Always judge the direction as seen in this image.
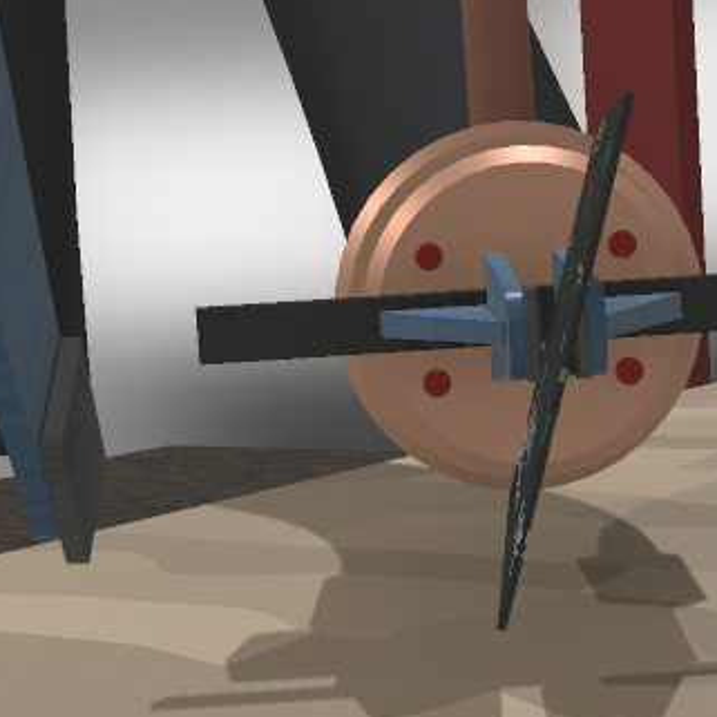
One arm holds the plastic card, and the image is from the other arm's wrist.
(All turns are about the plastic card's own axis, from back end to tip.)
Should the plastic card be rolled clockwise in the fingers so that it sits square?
no
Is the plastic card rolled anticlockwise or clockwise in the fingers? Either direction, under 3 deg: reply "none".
clockwise
